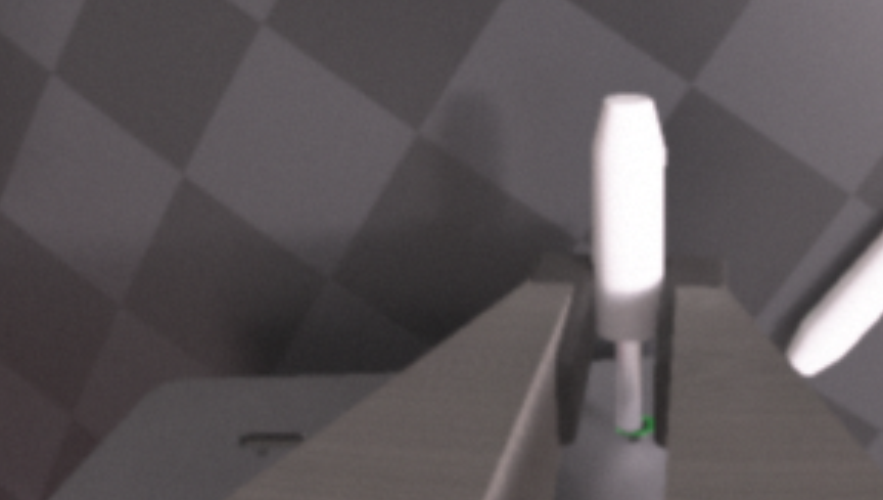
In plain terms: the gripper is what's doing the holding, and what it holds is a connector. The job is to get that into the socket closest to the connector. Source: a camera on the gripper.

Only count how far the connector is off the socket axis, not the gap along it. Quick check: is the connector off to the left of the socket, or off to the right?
It's off to the left.
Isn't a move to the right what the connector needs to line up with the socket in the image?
Yes
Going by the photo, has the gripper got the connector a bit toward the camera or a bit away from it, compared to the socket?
A bit toward the camera, 3.3 mm.
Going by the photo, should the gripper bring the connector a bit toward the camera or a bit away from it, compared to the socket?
A bit away from the camera, 3.3 mm.
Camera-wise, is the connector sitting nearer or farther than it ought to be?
nearer
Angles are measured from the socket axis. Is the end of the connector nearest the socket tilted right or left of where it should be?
left
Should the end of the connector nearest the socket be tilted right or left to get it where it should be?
right
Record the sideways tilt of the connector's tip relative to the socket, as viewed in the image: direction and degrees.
Left, 7°
